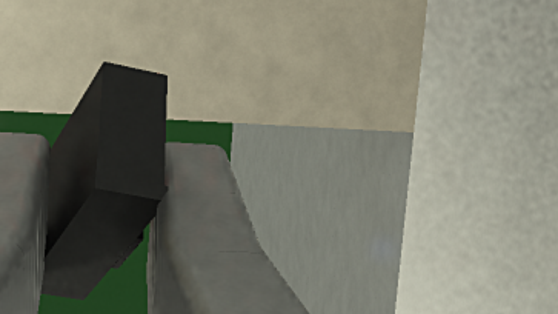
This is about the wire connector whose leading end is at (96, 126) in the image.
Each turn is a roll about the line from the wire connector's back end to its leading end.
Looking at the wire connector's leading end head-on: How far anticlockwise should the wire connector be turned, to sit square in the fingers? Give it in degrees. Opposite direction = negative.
-15.8
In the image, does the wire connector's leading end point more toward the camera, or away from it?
away
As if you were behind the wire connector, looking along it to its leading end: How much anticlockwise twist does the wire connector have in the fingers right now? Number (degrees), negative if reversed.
-15.8
